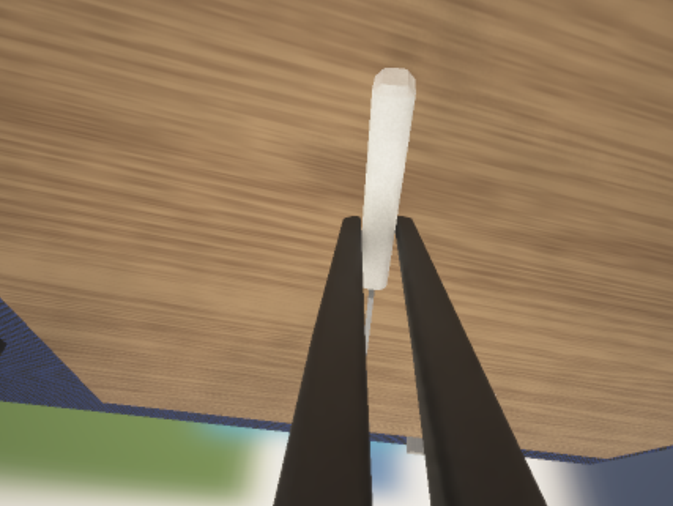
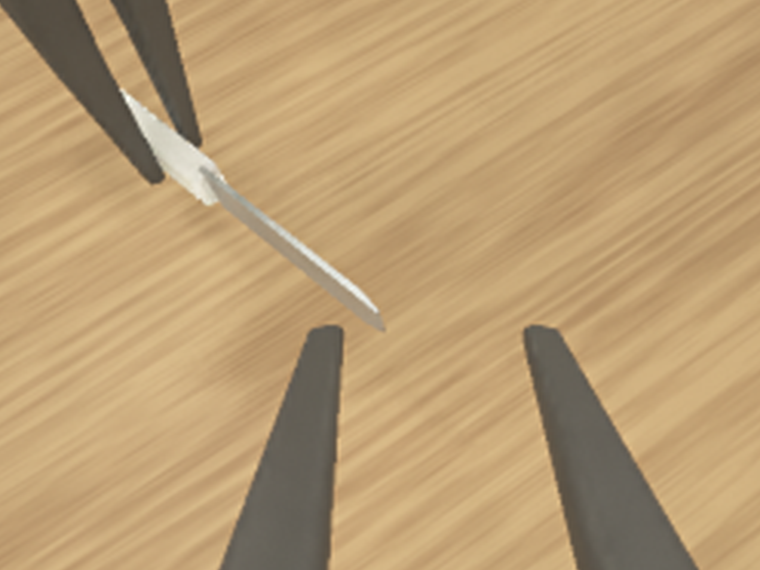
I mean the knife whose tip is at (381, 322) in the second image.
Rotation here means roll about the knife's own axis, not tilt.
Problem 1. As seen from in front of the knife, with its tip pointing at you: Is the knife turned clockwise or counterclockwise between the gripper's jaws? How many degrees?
Counterclockwise, 7 deg

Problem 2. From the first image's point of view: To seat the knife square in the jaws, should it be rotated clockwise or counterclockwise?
Counterclockwise
